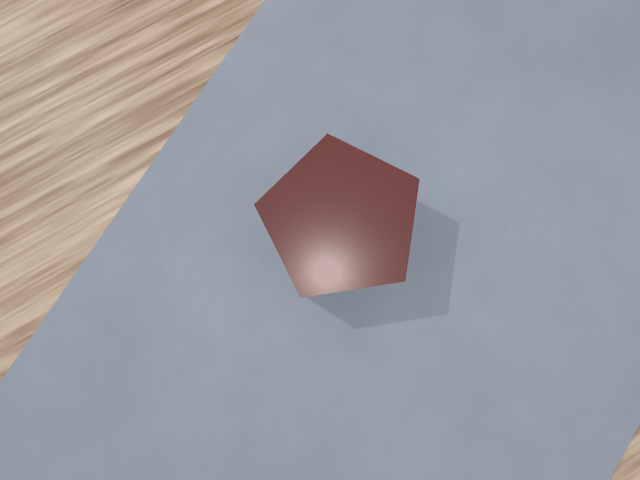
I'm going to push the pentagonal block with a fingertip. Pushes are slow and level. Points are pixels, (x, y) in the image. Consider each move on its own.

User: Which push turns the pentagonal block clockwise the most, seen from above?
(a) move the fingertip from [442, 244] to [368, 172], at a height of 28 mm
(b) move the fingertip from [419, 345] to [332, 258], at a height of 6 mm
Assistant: (b)

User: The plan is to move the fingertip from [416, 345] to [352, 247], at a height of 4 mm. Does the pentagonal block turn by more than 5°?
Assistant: No.

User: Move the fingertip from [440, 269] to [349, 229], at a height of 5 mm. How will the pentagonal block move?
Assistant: It slides along with almost no turn.
